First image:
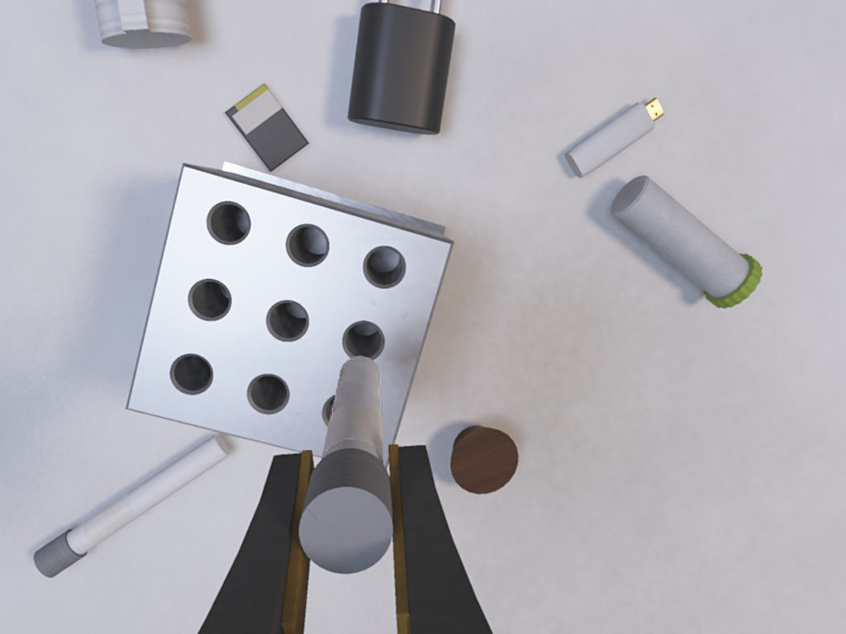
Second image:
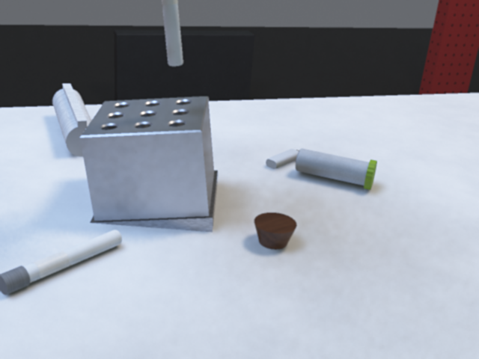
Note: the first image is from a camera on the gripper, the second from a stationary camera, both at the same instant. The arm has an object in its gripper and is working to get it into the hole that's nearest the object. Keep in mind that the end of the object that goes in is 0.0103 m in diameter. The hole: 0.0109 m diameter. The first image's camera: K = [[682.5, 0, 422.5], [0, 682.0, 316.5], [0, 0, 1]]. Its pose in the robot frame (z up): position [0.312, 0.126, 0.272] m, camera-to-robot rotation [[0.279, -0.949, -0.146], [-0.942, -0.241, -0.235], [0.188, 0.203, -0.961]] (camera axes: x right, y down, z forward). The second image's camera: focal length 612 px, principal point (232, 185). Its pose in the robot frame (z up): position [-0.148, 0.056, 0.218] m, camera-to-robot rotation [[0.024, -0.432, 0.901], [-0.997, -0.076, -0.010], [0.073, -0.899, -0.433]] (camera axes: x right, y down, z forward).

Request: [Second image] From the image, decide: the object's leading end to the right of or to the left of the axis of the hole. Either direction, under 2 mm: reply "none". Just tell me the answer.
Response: none

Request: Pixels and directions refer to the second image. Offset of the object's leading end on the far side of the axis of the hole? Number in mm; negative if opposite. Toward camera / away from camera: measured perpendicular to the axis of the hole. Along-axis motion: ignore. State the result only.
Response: -1.2

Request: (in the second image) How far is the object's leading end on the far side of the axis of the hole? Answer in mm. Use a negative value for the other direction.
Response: -1.2

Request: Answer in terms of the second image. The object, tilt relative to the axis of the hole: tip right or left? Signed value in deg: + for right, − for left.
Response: 0
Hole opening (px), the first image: (363, 341)
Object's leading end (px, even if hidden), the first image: (360, 375)
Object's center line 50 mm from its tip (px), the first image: (353, 444)
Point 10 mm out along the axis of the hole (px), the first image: (362, 348)
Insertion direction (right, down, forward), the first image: [-0.06, -0.17, 0.98]
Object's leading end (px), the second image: (175, 64)
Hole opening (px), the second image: (180, 112)
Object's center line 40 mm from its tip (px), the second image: (170, 4)
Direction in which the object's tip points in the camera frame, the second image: [0.05, 0.90, 0.43]
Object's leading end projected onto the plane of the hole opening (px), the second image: (180, 112)
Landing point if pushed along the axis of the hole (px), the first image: (363, 345)
